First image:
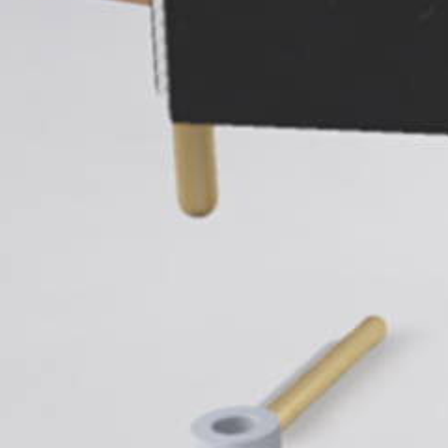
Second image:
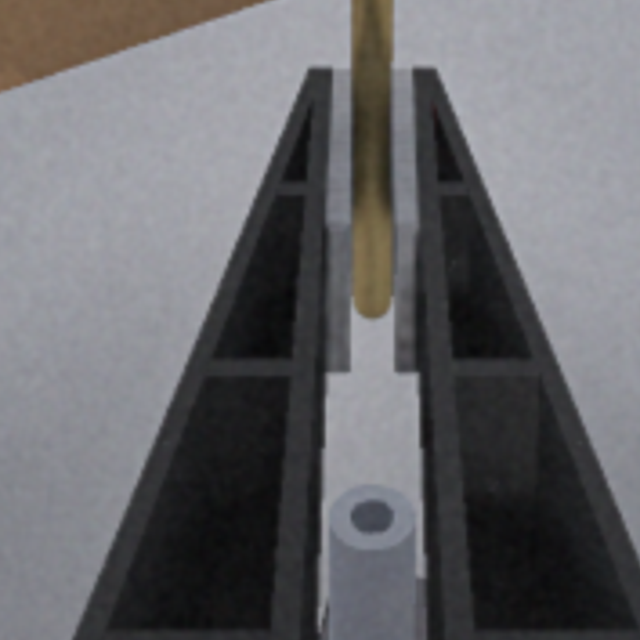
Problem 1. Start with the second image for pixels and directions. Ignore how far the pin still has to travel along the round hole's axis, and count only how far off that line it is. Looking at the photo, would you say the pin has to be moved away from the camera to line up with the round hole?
No
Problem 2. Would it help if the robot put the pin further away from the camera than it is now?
No
